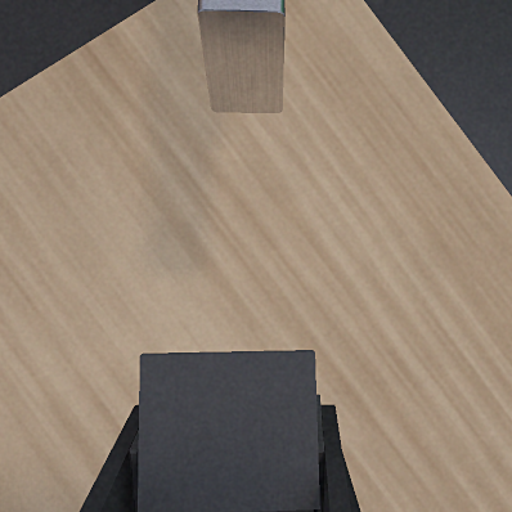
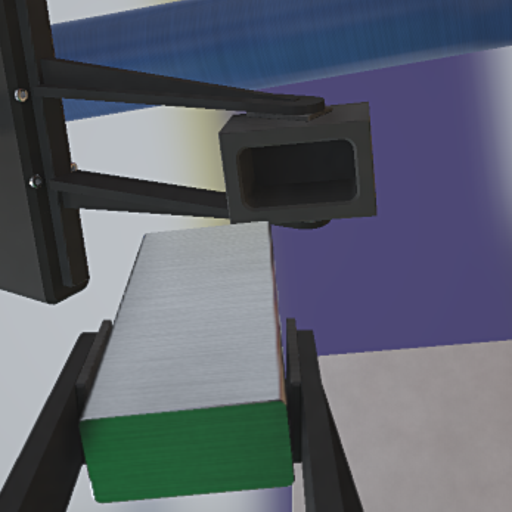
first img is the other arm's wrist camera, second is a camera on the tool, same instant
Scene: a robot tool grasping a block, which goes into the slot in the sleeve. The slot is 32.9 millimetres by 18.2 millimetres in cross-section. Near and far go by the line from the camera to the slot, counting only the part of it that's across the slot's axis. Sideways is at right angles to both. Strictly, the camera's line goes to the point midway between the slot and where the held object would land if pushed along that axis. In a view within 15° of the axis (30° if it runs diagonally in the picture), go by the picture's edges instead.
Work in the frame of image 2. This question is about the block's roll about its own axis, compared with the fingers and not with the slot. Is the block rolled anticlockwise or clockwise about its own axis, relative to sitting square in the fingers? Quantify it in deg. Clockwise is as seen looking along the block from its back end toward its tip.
5° anticlockwise
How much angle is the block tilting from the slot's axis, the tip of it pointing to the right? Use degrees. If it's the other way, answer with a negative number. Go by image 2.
-8
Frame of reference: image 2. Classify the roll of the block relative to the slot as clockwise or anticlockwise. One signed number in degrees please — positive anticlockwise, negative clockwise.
-1
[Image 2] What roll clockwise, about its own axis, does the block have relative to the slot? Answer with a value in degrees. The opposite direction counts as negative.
+1
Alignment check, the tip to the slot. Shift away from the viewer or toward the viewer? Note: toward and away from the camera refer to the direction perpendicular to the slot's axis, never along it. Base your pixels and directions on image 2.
toward
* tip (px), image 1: (244, 67)
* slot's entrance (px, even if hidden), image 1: (233, 363)
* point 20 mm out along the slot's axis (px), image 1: (232, 263)
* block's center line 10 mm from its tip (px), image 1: (245, 22)
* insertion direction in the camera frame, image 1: [0.03, 0.98, -0.17]
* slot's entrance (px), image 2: (297, 175)
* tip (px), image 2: (210, 256)
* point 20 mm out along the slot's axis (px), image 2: (291, 195)
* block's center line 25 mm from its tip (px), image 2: (204, 303)
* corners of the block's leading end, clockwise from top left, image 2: (142, 233), (270, 220), (276, 279), (151, 291)
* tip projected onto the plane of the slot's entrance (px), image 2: (242, 190)
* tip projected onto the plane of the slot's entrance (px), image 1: (248, 354)
